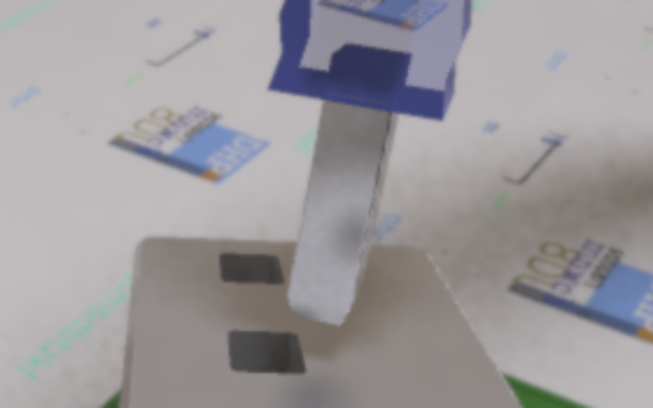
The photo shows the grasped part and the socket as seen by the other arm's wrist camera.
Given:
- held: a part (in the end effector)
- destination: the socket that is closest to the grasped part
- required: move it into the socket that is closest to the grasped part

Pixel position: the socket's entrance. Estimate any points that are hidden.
(265, 351)
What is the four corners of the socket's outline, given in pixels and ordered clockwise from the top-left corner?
(226, 329), (297, 332), (307, 374), (230, 371)
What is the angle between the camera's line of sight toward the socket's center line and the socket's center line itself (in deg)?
67°
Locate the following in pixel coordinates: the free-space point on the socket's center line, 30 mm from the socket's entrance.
(296, 9)
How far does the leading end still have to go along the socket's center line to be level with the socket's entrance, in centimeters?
0.4 cm
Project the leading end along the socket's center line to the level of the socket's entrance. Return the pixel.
(317, 351)
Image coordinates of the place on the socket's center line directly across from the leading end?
(269, 308)
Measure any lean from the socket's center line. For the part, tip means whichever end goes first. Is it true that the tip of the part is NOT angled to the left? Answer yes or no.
no
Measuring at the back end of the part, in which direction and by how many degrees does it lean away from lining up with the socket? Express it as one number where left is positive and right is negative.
-5°
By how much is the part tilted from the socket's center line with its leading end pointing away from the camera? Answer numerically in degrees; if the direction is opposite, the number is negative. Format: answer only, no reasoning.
-1
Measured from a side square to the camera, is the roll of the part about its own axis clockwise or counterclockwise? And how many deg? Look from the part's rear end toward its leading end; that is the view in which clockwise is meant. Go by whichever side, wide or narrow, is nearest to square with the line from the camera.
Clockwise, 6°
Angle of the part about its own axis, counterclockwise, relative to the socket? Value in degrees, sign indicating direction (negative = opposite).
-16
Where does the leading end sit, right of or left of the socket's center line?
Right
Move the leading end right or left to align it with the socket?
Left
